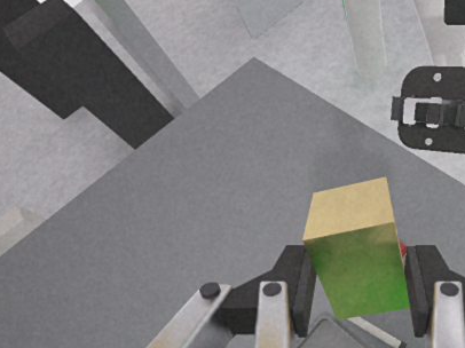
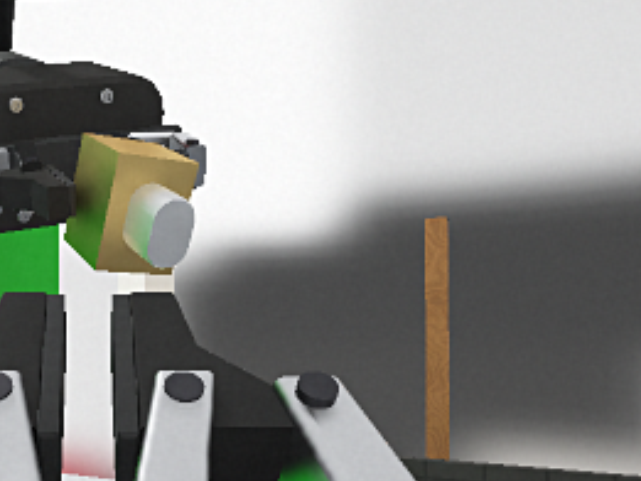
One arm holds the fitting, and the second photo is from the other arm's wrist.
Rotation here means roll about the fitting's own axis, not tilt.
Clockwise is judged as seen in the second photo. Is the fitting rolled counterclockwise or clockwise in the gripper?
clockwise
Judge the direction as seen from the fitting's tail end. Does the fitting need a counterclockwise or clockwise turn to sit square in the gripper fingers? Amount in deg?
clockwise, 13°
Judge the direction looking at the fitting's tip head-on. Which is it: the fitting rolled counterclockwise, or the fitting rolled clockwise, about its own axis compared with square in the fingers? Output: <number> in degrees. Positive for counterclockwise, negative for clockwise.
-13
